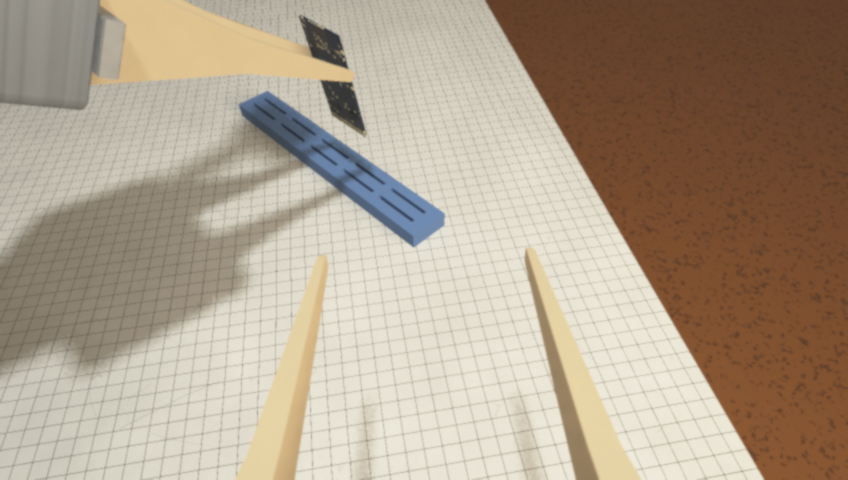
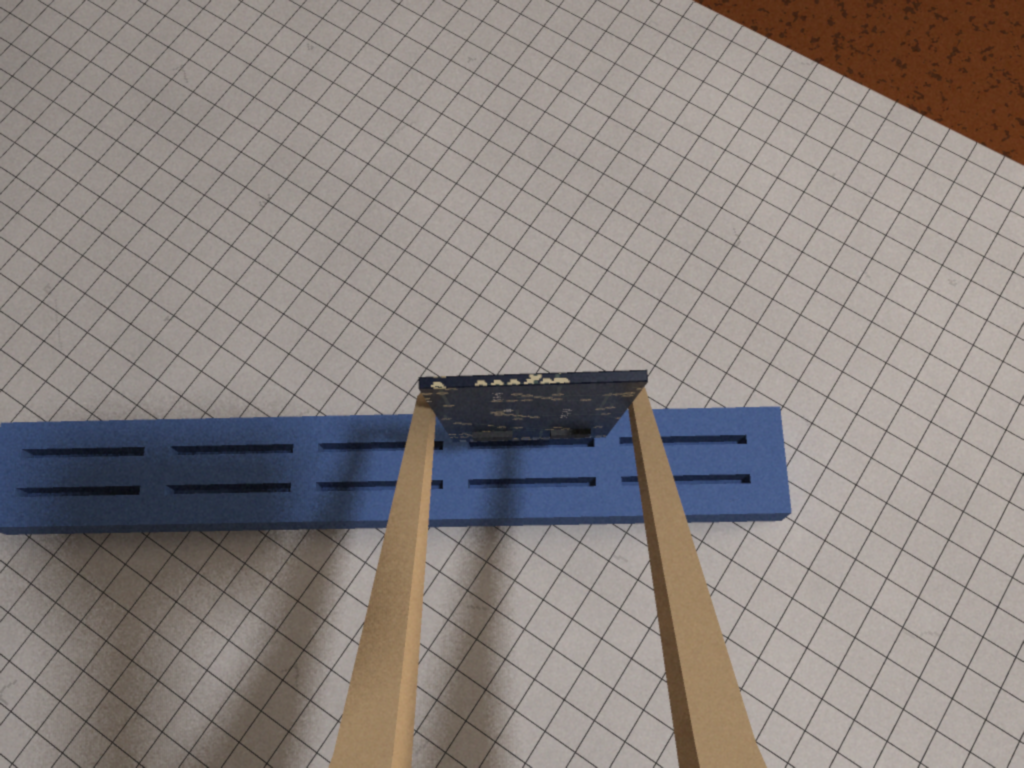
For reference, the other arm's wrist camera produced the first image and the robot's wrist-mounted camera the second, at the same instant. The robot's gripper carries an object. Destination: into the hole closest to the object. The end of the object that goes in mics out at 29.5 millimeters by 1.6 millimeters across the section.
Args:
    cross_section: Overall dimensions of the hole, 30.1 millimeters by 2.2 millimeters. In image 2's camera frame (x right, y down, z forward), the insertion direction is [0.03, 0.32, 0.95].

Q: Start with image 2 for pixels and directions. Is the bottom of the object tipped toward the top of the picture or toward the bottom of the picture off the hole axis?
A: Up
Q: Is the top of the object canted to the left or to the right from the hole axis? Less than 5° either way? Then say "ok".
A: ok
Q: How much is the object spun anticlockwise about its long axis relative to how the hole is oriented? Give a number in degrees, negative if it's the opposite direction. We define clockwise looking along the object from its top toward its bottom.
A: 1
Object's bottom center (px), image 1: x=349, y=125
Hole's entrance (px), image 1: x=357, y=180
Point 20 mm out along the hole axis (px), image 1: x=353, y=155
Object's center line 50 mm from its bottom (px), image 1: x=325, y=49
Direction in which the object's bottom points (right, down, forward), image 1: [0.13, 0.55, 0.82]
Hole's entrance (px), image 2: x=531, y=482
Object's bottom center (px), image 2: x=529, y=435
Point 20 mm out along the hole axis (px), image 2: x=530, y=462
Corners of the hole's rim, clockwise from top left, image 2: x=467, y=479, x=595, y=476, x=596, y=486, x=467, y=488
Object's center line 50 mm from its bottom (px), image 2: x=532, y=395
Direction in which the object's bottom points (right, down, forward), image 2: [0.01, 0.17, 0.99]
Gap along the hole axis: 4.14 cm
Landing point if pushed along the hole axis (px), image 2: x=531, y=483
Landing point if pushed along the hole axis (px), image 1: x=357, y=180
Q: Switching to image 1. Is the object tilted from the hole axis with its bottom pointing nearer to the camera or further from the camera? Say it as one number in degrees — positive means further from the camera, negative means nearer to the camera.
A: 6
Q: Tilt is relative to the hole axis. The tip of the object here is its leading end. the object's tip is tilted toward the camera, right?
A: no
